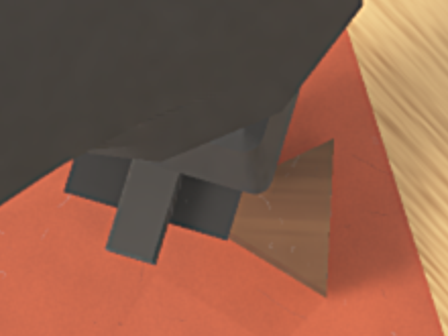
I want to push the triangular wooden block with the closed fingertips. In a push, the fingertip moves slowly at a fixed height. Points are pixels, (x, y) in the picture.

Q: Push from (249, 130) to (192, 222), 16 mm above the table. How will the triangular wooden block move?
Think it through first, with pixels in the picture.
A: In the picture, it goes mostly down.
The center of mass is at (284, 217).
The push's line passes left of the center of mass.
Pushing down, left of the center of mass, turns it counterclockwise.
Answer: It slides, and turns counterclockwise by about 25° (seen from above).
